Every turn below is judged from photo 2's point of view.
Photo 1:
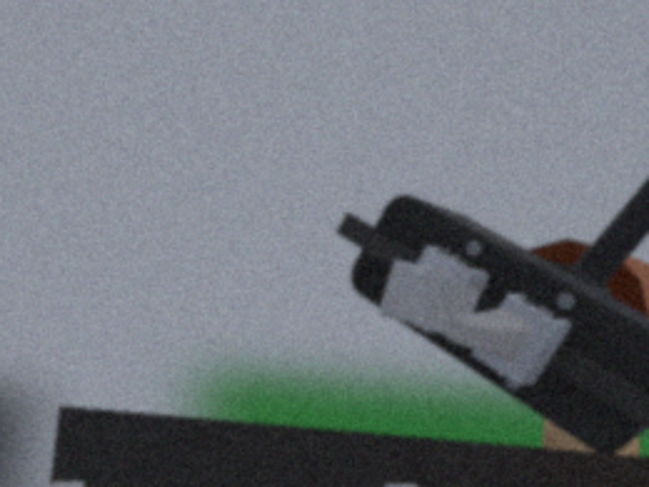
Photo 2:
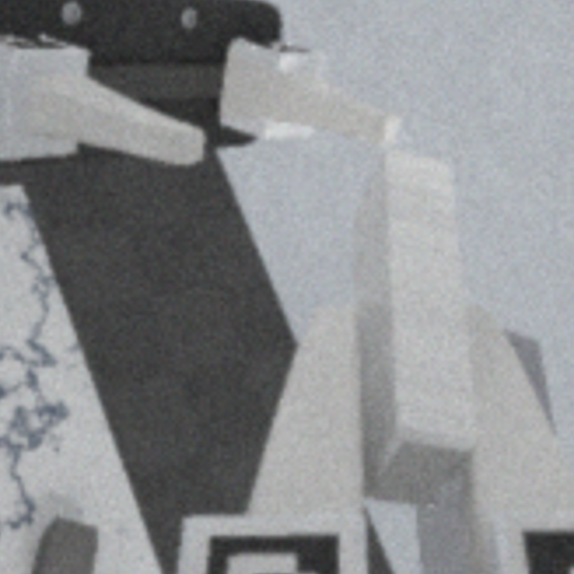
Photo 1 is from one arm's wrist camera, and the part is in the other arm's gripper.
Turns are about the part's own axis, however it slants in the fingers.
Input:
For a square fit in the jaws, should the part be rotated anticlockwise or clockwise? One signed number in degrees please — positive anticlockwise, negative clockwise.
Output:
15.8
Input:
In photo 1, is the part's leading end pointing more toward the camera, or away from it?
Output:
Toward
